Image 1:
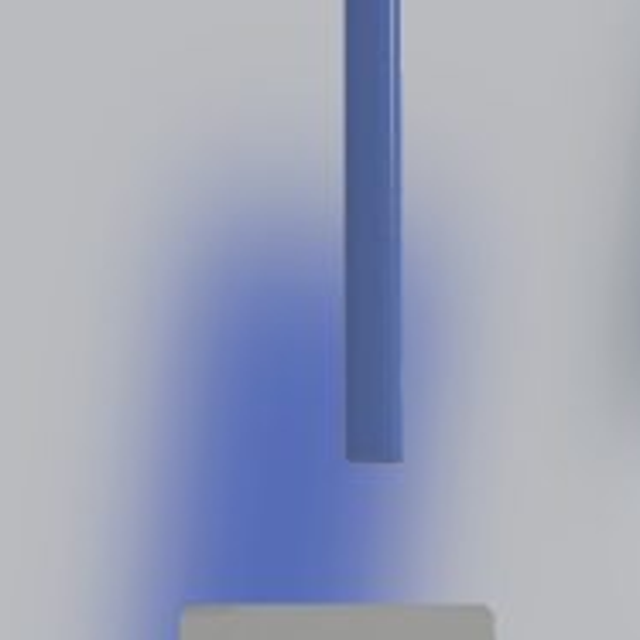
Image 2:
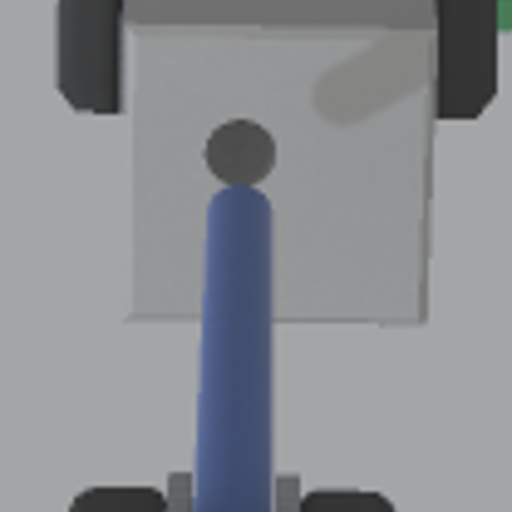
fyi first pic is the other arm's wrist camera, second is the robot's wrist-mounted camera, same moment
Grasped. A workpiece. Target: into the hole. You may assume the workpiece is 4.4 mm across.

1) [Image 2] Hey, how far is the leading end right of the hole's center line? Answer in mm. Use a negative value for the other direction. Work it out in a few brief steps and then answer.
Leading end at (239, 215), hole at (240, 153)
Gap along the axis ≈ 11.1 mm
Pushed straight in, it lands at (240, 153)
Its miss has a component of 0.0 px left
Scale that way ≈ 14.17 px/mm
Offset = 0.0 / 14.17 = 0.0 mm
Answer: 0.0
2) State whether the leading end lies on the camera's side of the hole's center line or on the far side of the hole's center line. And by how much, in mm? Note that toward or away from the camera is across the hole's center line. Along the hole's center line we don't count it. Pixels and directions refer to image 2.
0.0 mm
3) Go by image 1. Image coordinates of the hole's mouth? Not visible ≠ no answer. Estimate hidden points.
(374, 608)
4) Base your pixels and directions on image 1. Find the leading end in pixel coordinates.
(374, 460)
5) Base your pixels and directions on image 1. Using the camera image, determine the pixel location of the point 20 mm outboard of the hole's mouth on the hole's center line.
(373, 343)
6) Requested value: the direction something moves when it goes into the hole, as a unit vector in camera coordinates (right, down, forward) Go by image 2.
[-0.03, -0.29, 0.96]
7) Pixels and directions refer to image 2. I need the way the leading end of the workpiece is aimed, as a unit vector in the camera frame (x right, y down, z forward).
[-0.03, -0.29, 0.96]
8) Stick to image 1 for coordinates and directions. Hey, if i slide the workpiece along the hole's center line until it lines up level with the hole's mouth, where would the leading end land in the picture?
(374, 608)
